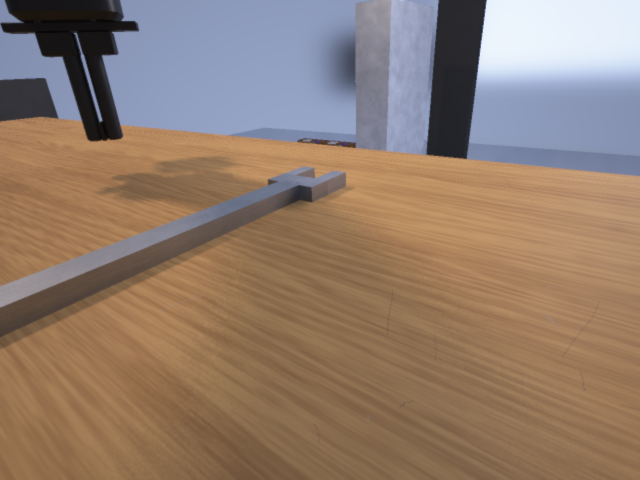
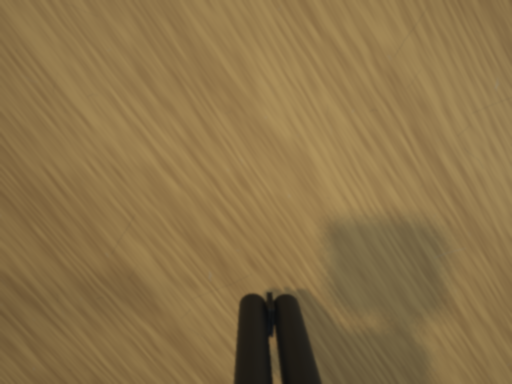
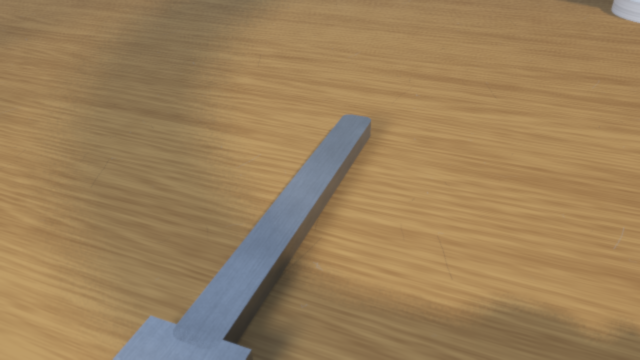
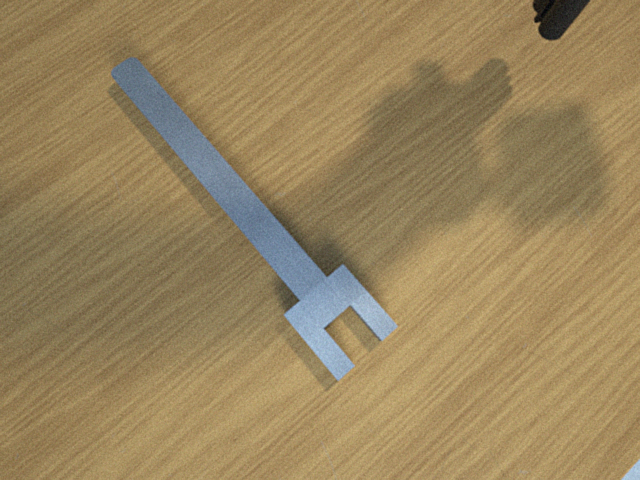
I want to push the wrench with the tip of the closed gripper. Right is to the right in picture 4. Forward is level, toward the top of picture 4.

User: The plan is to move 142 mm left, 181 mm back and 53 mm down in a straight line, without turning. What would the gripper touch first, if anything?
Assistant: The table
